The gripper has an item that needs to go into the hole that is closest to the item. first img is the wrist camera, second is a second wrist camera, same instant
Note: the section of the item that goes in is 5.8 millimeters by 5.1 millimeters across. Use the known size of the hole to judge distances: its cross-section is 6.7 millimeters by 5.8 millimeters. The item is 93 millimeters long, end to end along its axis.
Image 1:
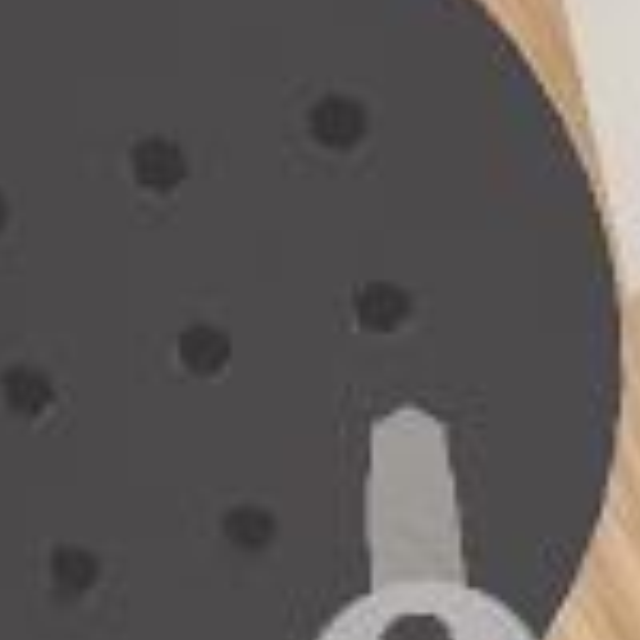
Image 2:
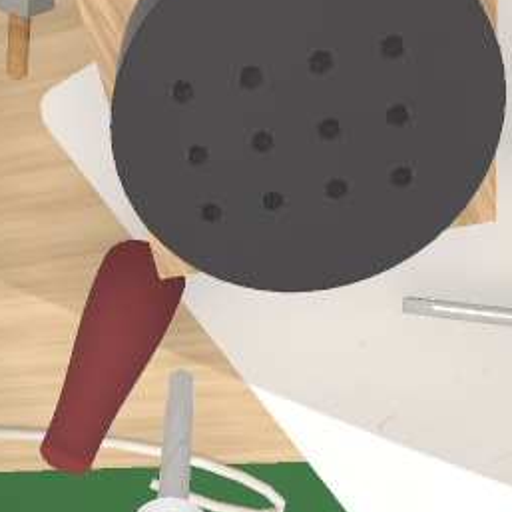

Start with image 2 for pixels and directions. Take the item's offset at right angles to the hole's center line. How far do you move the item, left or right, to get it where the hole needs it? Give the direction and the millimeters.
2 mm right
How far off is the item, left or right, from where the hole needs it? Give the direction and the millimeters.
2 mm left
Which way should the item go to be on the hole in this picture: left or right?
right
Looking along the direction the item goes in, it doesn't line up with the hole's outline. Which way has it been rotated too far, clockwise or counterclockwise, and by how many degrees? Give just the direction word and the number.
clockwise 14
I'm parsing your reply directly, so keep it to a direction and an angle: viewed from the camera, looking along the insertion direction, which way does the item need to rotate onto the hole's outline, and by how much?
counterclockwise 14°
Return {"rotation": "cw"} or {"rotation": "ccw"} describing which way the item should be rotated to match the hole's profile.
{"rotation": "ccw"}
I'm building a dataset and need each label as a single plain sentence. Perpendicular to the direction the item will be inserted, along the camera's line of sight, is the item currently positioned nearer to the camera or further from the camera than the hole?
It is positioned further from the camera.
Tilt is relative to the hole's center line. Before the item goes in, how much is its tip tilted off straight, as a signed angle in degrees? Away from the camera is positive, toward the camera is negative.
+7°
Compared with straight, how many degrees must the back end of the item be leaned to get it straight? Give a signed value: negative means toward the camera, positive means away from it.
+7°
